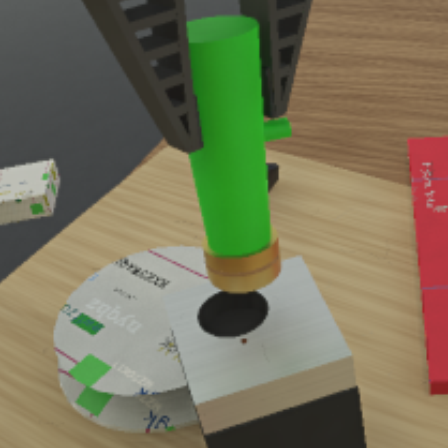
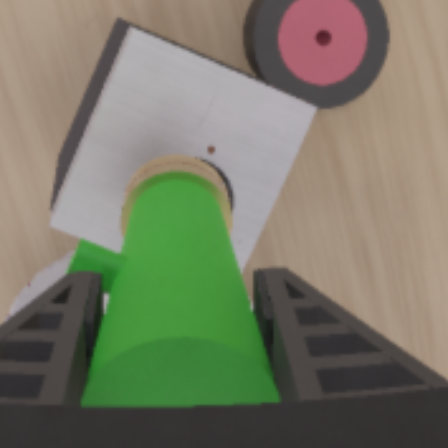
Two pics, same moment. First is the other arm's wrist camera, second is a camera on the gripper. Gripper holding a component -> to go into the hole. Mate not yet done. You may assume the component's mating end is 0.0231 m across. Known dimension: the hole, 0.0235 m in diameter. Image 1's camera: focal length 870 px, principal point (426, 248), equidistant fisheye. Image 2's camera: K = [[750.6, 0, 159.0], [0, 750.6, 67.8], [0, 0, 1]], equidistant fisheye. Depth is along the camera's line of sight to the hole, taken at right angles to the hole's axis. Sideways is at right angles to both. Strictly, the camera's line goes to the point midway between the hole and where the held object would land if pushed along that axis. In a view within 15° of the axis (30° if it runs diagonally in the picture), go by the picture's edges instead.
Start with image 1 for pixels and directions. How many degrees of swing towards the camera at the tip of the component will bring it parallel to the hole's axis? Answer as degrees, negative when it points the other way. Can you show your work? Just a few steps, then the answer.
If it were straight, the component would be seen about 51° from end-on
It's seen about 59° from end-on
Its rear end leans 59 - 51 = 8° farther from the camera, so its tip points closer to the camera
=> -8
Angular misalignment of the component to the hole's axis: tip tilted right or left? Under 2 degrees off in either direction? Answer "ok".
Left
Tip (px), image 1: (245, 273)
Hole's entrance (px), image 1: (232, 312)
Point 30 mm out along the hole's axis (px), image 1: (215, 238)
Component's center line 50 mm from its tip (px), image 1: (222, 121)
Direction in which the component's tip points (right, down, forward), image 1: [0.03, 0.86, 0.51]
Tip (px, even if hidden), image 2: (175, 202)
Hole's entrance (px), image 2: (186, 203)
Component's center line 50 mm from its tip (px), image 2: (178, 315)
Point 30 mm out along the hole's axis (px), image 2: (206, 242)
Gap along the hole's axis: 16.2 mm
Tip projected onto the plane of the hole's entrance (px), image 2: (167, 184)
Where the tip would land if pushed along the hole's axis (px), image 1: (253, 311)
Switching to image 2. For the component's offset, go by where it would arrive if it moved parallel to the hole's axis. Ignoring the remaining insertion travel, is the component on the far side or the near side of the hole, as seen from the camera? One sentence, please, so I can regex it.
It is on the near side.
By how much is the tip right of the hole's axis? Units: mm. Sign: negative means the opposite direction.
-2.2
